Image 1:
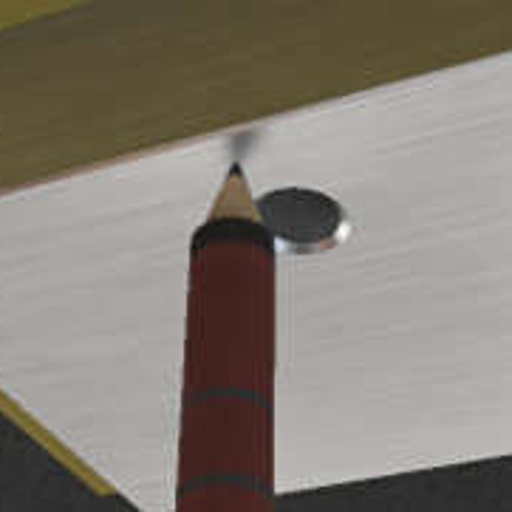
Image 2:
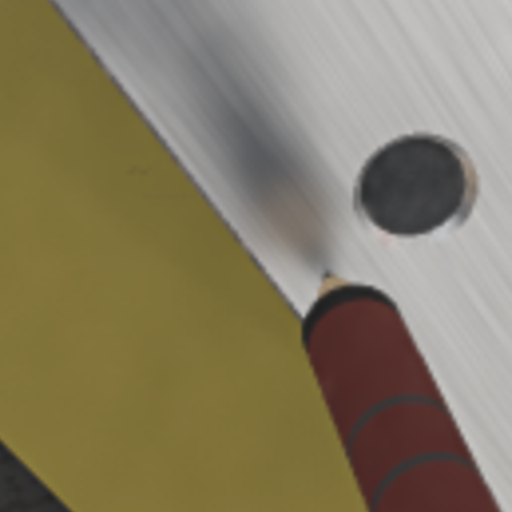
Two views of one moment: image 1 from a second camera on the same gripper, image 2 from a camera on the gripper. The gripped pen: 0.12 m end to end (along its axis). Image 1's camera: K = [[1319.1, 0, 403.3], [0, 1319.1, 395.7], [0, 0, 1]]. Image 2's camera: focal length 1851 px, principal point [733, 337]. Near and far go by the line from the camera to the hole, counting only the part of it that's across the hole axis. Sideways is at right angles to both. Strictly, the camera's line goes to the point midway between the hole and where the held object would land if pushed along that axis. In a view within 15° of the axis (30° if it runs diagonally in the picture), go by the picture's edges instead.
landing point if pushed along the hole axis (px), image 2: [327, 275]
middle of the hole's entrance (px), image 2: [416, 192]
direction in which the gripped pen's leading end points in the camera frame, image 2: [-0.36, -0.43, 0.83]
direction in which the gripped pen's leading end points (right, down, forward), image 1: [-0.05, -0.82, 0.57]
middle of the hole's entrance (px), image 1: [298, 222]
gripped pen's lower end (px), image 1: [236, 164]
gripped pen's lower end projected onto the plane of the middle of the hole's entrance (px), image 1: [236, 163]
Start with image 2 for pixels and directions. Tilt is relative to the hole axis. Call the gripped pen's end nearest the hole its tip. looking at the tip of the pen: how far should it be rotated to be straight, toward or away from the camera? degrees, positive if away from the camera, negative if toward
-5°
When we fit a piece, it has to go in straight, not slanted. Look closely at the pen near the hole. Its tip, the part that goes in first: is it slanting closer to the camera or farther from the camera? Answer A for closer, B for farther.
B
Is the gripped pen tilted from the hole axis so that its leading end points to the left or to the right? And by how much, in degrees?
1° right
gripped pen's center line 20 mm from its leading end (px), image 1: [231, 308]
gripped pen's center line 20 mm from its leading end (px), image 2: [371, 372]
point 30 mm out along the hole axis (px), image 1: [278, 446]
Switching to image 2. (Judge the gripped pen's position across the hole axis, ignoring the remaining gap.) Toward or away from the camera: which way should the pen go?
Toward the camera
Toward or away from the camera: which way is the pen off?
Away from the camera
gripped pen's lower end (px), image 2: [328, 276]
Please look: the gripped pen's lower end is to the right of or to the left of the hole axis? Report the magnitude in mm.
10.9 mm left
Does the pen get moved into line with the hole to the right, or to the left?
right
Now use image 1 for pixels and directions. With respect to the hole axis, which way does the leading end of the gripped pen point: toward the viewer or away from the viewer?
away
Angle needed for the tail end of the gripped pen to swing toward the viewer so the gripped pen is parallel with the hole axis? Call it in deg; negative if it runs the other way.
-3
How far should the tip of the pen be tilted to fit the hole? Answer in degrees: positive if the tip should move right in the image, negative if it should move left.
+4°
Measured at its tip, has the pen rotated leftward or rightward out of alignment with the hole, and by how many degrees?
Leftward, 4°
